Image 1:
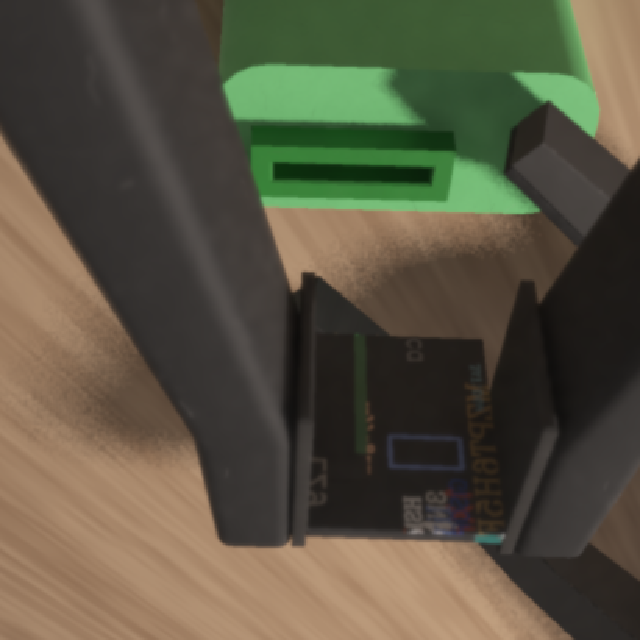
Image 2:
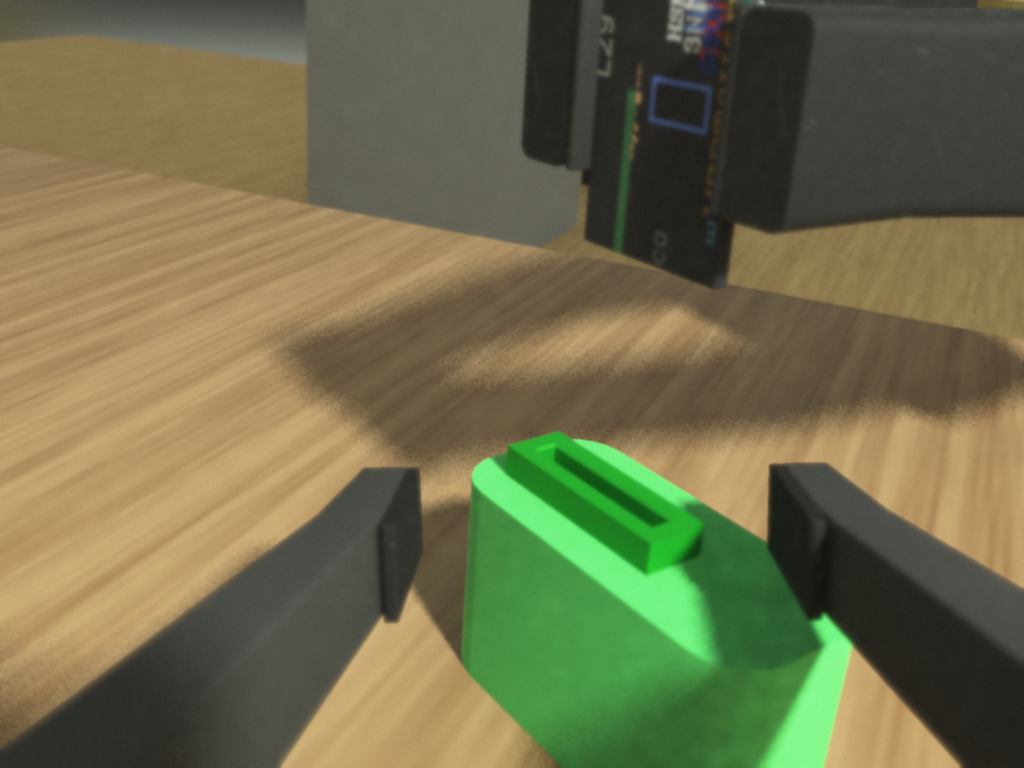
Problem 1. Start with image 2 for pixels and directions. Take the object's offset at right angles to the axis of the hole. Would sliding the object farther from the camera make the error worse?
No

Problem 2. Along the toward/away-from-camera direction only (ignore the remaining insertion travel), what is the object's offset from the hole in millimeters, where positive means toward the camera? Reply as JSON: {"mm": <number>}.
{"mm": 4.4}

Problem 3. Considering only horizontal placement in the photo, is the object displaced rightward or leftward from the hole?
It's displaced rightward.
